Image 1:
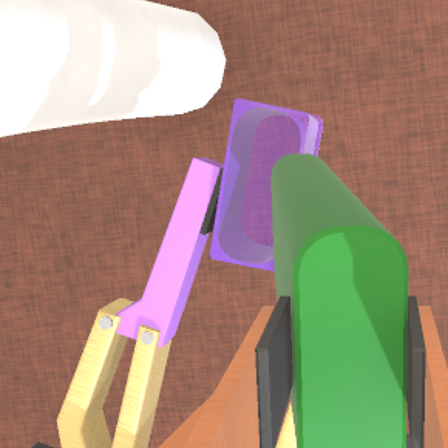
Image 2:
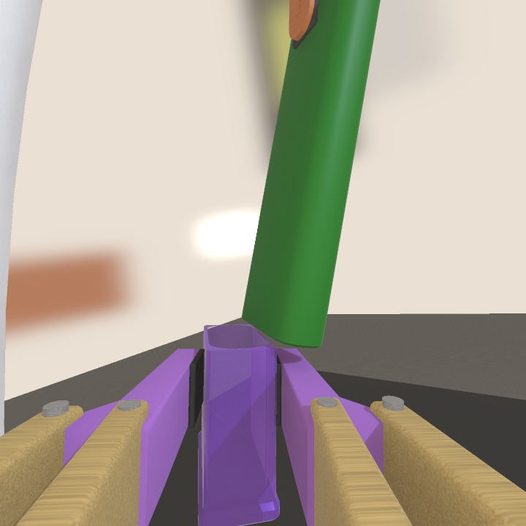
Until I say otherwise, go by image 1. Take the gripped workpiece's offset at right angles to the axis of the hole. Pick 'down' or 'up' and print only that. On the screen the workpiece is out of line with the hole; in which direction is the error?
down
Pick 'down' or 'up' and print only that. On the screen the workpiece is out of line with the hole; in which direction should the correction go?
up
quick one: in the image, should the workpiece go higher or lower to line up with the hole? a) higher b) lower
a
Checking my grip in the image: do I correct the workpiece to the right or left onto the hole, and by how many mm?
Left, 14.1 mm
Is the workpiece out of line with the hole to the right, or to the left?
right
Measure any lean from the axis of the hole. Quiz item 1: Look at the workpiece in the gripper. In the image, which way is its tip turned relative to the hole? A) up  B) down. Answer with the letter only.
A
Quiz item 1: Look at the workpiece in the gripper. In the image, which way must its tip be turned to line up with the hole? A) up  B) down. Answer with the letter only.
B
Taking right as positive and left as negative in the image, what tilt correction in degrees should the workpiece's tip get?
8°
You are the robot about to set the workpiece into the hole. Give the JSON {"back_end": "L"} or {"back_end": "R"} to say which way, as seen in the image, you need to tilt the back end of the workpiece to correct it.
{"back_end": "L"}
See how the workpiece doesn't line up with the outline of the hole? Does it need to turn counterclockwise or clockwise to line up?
clockwise
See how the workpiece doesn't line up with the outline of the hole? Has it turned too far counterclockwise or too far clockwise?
counterclockwise
